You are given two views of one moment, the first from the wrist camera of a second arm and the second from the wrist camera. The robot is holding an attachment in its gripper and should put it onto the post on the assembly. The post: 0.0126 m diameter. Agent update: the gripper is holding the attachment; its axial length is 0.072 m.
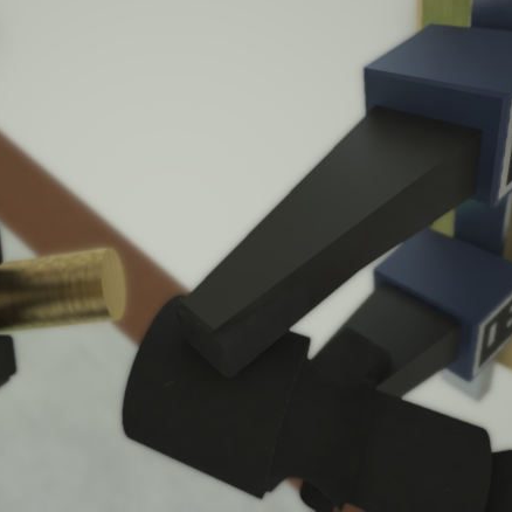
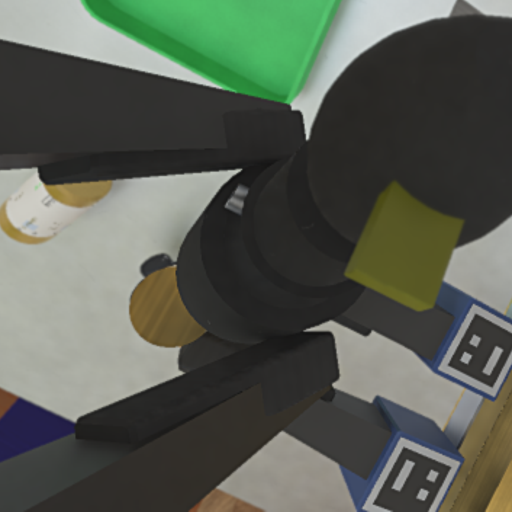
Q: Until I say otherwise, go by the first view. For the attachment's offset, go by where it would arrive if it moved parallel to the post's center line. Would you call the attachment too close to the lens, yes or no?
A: Yes

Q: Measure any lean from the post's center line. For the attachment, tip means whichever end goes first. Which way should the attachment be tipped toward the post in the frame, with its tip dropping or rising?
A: dropping

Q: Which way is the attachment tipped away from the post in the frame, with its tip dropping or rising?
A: rising

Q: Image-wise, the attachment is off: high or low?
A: Low

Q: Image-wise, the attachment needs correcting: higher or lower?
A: Higher

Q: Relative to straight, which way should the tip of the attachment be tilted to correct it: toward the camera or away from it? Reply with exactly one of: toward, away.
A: toward
